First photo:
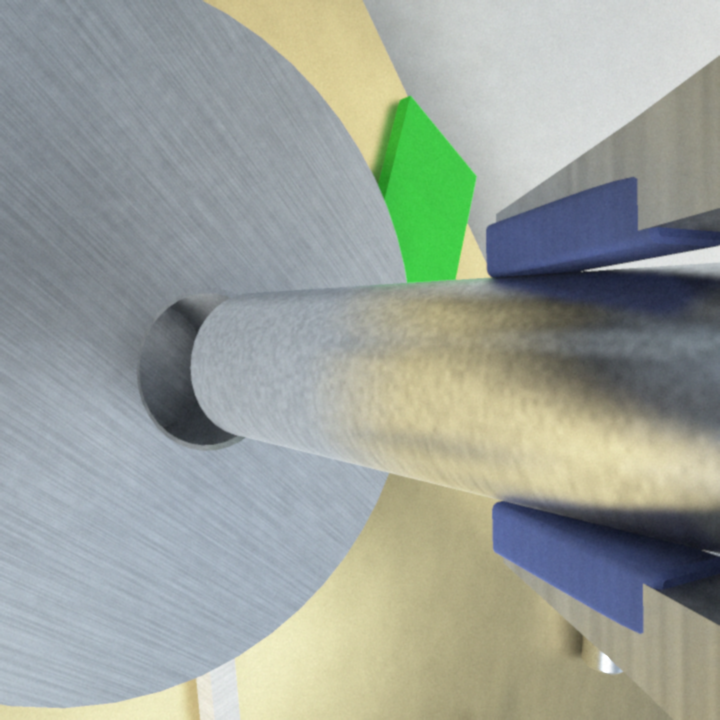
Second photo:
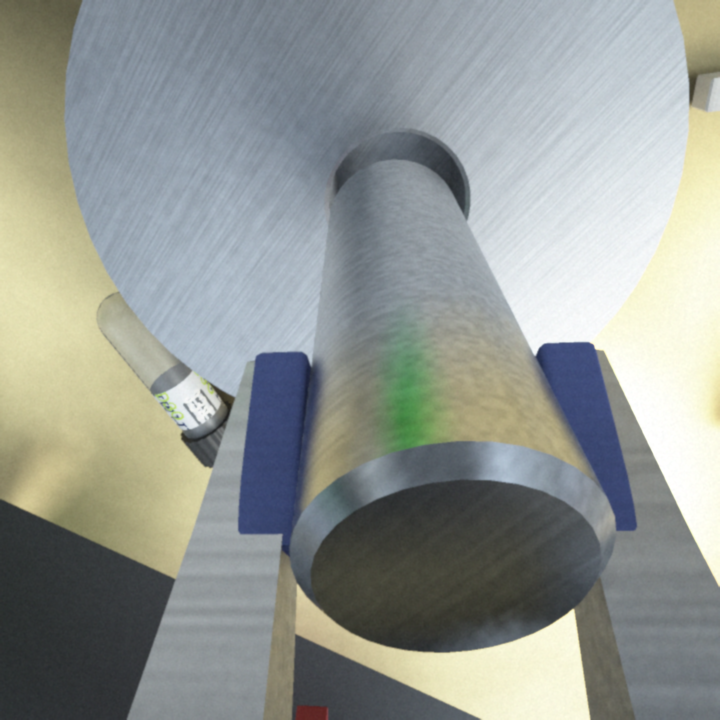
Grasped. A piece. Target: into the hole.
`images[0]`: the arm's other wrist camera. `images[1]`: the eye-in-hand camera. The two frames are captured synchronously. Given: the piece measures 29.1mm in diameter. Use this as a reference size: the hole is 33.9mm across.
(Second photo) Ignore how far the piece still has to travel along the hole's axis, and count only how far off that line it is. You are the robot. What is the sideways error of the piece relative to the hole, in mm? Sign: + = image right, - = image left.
-1.3 mm

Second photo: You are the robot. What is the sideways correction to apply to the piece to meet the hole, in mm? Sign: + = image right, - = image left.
+1.3 mm

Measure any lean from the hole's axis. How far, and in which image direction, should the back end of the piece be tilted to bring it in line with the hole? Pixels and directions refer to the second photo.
2° to the left
